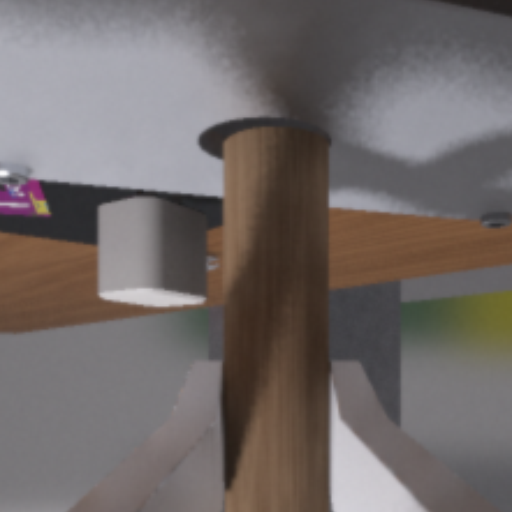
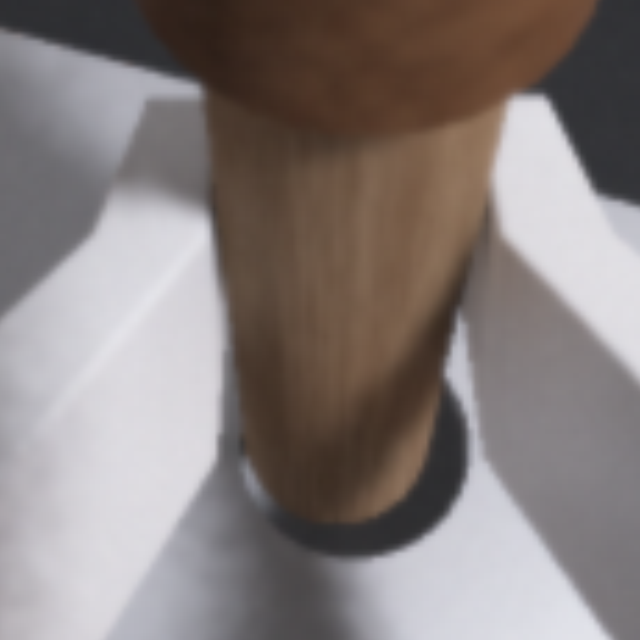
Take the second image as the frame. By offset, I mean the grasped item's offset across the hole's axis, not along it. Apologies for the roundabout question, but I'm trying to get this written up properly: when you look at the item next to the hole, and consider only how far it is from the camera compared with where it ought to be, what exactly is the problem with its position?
It's too far from the camera
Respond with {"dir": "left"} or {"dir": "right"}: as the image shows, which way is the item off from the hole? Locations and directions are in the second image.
{"dir": "left"}
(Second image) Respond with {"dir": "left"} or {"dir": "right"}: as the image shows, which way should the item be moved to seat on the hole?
{"dir": "right"}
